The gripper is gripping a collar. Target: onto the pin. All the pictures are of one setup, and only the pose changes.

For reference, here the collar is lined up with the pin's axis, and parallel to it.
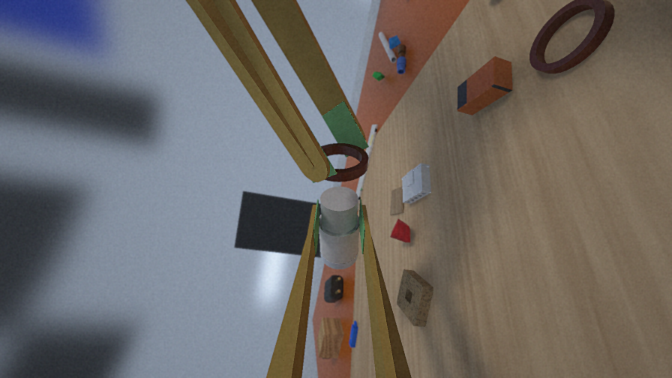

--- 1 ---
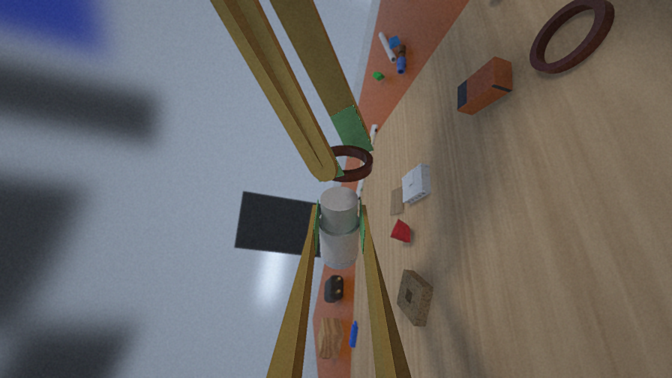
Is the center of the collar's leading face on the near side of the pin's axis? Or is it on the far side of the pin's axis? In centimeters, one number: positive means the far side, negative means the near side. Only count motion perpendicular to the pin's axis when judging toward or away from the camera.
0.42

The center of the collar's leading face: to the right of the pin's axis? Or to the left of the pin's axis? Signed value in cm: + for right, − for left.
0.32
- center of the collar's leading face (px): [344, 166]
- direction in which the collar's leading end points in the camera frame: [0.00, 0.79, 0.61]

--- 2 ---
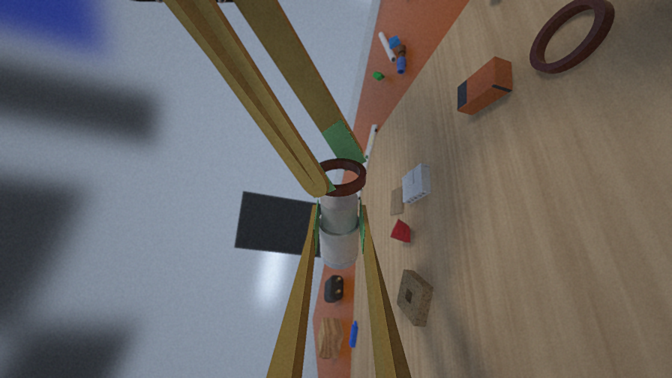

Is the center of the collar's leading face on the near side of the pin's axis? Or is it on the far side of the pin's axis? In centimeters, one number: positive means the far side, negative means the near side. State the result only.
-0.03

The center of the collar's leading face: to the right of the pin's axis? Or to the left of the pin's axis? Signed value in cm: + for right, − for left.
-0.03
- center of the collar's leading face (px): [338, 180]
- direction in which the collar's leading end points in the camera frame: [0.04, 0.81, 0.59]

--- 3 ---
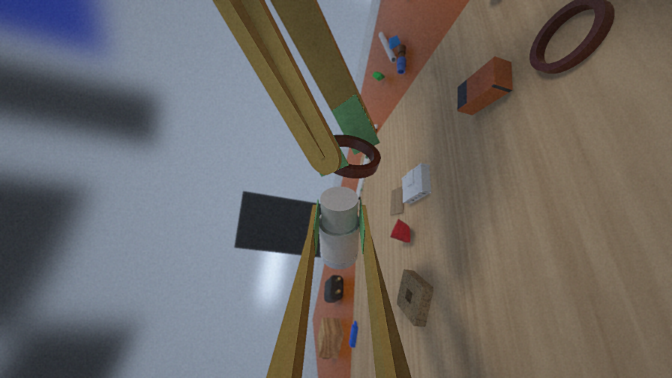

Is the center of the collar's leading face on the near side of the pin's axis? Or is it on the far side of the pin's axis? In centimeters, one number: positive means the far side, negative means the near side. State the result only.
-0.36

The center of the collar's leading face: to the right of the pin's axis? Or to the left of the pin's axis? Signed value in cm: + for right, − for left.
0.50
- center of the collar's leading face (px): [348, 159]
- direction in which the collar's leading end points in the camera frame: [-0.19, 0.74, 0.64]

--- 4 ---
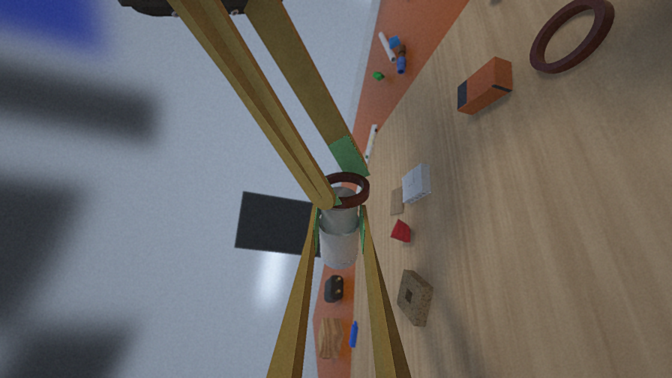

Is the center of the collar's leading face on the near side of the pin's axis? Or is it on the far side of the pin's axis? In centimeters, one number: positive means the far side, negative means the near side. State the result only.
0.08

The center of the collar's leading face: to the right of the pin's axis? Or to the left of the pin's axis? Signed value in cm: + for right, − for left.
0.25
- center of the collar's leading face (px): [343, 192]
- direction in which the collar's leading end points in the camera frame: [0.04, 0.83, 0.55]

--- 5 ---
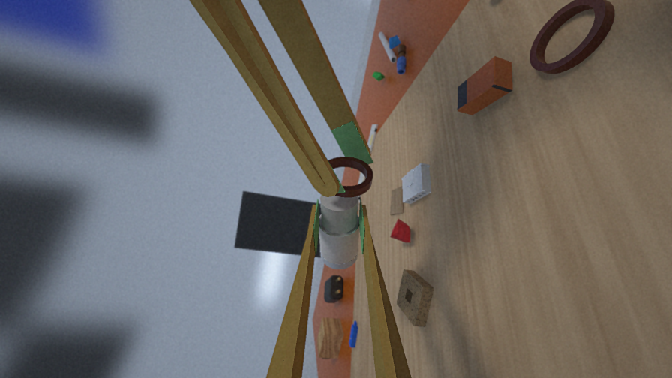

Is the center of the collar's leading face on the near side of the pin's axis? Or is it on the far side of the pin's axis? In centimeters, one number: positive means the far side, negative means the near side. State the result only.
0.60

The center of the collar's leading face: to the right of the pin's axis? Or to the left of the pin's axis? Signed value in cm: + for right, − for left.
0.40
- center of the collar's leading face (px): [346, 179]
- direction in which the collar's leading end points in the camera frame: [-0.04, 0.73, 0.68]

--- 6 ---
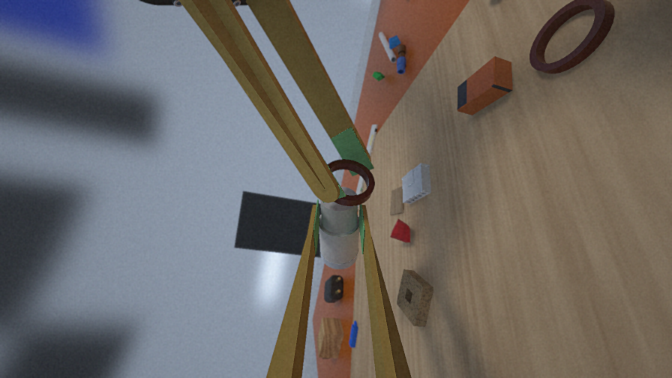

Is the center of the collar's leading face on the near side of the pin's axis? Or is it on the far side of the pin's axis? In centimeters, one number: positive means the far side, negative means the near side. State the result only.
0.25

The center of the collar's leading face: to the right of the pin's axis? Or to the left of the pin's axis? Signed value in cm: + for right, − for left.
0.44
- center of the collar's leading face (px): [346, 184]
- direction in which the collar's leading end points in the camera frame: [-0.17, 0.62, 0.77]

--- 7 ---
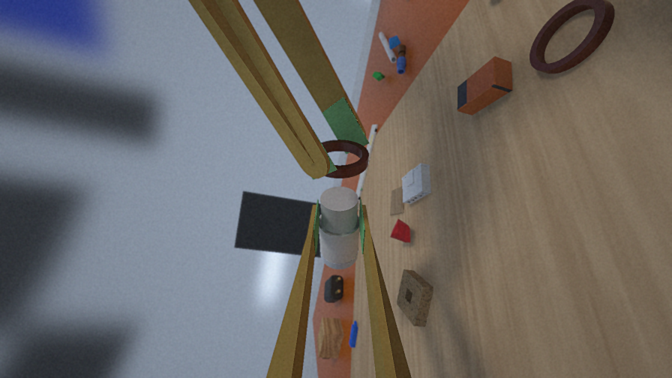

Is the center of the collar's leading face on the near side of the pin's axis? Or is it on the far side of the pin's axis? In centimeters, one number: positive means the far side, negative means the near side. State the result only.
0.00

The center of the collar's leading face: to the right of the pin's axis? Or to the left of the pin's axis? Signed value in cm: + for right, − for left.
0.01
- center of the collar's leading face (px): [339, 162]
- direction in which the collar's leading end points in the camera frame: [-0.01, 0.79, 0.61]
